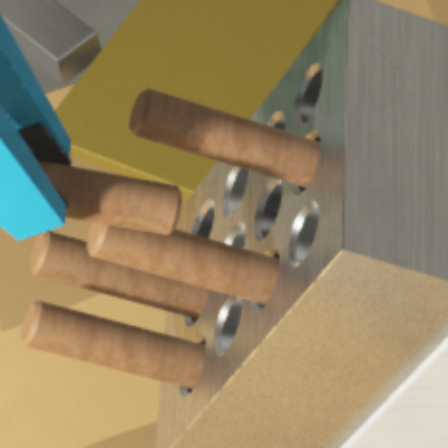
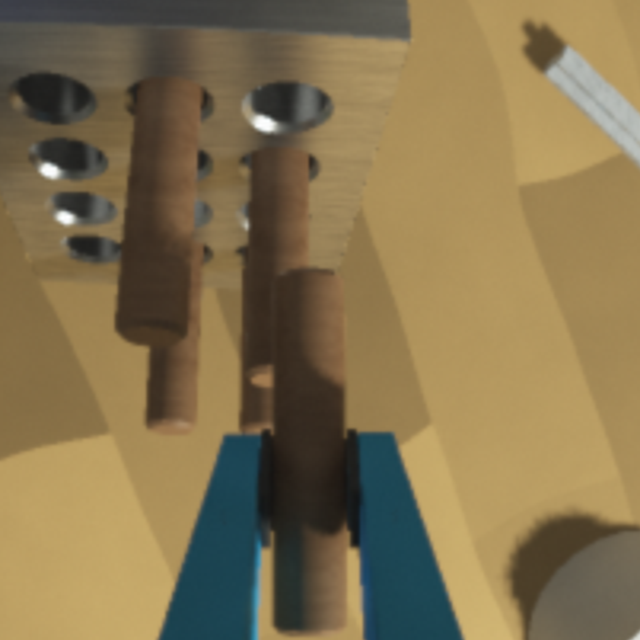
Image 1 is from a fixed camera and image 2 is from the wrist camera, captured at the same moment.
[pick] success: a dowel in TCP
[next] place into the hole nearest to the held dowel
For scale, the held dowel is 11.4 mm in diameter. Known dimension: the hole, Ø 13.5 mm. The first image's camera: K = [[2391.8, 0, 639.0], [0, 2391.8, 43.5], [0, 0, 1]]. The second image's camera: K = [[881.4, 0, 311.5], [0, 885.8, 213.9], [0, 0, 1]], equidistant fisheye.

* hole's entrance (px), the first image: [303, 233]
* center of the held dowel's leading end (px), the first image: [176, 211]
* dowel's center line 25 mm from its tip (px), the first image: [65, 191]
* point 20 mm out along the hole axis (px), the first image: [223, 210]
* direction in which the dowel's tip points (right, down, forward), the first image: [0.92, 0.20, 0.34]
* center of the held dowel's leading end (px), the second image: [308, 274]
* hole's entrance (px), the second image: [287, 108]
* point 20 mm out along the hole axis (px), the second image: [287, 210]
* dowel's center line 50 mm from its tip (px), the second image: [309, 595]
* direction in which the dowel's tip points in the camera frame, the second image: [-0.01, -0.95, 0.31]
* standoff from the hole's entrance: 31.0 mm
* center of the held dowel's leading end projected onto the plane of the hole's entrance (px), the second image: [307, 111]
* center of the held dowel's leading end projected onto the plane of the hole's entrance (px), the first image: [301, 247]
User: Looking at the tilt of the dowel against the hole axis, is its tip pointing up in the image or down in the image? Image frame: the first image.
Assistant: up
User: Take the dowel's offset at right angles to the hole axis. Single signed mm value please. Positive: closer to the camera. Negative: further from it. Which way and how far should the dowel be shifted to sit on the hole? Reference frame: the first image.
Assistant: -1.6
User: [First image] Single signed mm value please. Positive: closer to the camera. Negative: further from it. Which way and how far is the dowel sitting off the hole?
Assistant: 1.6
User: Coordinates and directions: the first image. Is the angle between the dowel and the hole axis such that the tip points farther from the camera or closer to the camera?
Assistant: closer
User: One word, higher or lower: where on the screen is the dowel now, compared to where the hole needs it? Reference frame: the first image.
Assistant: lower
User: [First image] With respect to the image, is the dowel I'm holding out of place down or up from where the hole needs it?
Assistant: down
